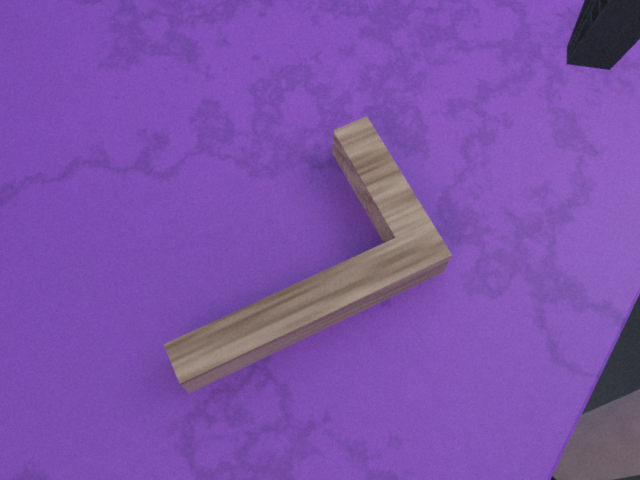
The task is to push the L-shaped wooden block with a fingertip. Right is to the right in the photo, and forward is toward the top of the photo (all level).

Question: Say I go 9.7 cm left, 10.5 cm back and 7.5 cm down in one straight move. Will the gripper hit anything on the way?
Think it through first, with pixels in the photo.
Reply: Path of the gripper's tip: (588, 58) to (348, 352)
Height above the table: 12.0 cm to 4.5 cm
Nothing is in the way.
Answer: No.
